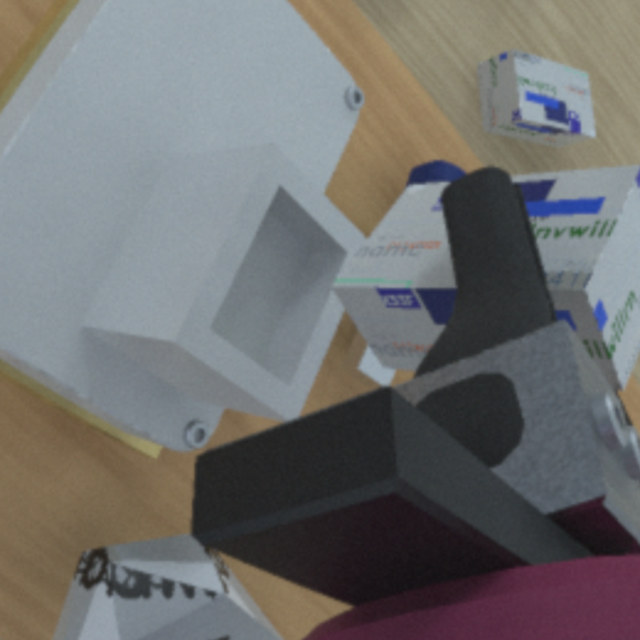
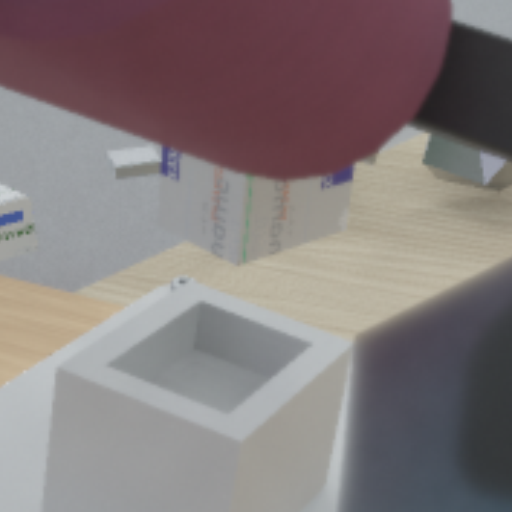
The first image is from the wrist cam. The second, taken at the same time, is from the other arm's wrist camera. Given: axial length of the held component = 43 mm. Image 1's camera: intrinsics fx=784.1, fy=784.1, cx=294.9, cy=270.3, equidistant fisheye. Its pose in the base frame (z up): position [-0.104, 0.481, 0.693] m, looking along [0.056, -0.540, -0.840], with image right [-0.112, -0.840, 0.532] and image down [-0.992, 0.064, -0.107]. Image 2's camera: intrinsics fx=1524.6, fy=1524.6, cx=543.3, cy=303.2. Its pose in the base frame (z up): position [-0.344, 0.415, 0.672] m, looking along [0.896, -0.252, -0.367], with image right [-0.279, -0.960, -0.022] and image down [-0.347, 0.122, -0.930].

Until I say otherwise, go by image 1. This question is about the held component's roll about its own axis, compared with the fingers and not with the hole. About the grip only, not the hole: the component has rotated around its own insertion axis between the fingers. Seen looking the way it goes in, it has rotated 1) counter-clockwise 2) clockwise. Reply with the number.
2

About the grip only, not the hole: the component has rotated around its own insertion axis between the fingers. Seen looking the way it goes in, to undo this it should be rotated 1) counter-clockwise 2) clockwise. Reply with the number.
1

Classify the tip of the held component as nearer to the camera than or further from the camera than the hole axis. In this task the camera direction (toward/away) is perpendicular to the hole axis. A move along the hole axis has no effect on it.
further

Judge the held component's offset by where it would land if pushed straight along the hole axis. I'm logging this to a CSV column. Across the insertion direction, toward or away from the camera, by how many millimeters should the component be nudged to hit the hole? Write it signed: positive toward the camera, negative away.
3.5

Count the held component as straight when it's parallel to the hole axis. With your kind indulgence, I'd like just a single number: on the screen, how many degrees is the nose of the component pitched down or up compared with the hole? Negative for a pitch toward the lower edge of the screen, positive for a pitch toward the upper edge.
-1.8°

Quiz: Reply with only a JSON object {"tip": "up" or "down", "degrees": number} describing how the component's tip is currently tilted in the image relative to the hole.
{"tip": "down", "degrees": 1.8}

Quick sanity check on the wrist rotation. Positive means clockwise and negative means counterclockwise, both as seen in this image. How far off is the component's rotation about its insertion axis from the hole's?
16.3°

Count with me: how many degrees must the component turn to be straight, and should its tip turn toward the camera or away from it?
3.2 degrees, toward the camera.

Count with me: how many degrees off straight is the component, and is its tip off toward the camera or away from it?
3.2 degrees, away from the camera.
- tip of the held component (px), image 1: (396, 275)
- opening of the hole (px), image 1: (284, 287)
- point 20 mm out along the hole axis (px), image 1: (368, 292)
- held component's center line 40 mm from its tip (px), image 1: (614, 274)
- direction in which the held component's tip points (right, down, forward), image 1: [-0.67, 0.00, 0.74]
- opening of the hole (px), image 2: (213, 354)
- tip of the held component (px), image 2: (253, 228)
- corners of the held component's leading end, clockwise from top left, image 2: (157, 226), (268, 194), (346, 230), (237, 266)
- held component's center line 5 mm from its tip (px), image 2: (256, 200)
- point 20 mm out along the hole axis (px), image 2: (229, 250)
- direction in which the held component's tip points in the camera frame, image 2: [-0.17, 0.89, 0.42]
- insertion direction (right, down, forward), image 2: [-0.23, 0.87, 0.43]
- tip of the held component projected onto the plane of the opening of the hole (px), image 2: (234, 347)
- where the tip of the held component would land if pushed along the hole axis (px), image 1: (298, 270)

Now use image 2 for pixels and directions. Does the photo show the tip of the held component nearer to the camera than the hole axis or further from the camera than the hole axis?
further

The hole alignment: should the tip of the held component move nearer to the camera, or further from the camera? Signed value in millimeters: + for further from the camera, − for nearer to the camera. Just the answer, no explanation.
-3.4
